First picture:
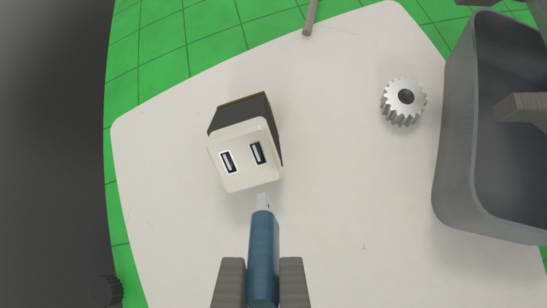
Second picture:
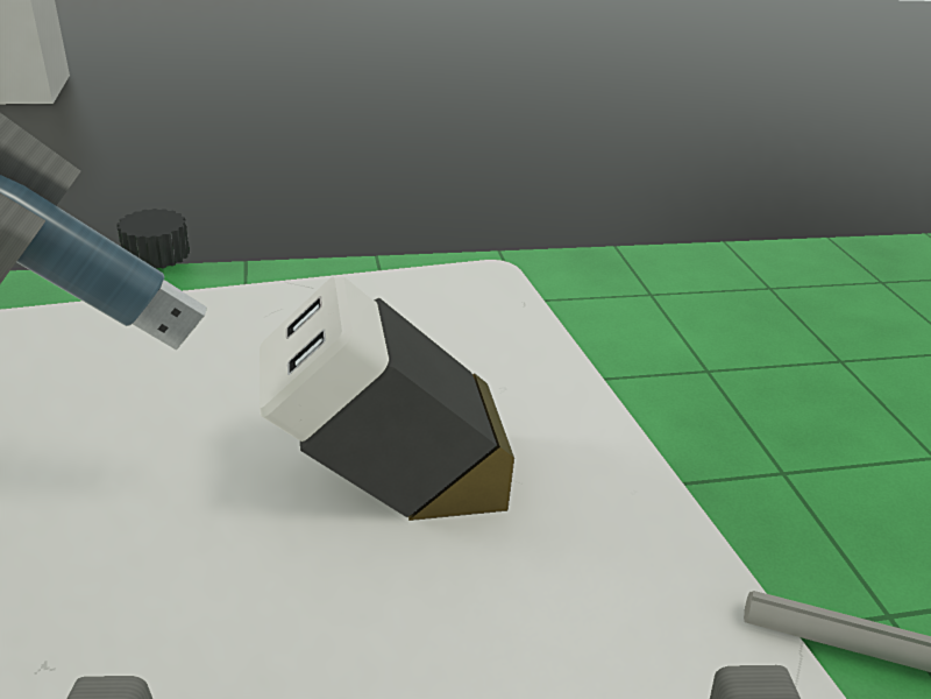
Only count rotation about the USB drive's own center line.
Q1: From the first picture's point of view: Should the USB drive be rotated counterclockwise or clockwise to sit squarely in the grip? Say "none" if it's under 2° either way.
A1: Clockwise
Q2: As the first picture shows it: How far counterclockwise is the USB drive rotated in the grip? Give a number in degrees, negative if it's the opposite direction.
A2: +17
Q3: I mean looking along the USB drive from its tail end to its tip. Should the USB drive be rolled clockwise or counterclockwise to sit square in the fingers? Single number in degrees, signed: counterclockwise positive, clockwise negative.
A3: -17
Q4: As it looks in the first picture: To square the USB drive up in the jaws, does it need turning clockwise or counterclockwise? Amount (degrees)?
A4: Clockwise, 17°
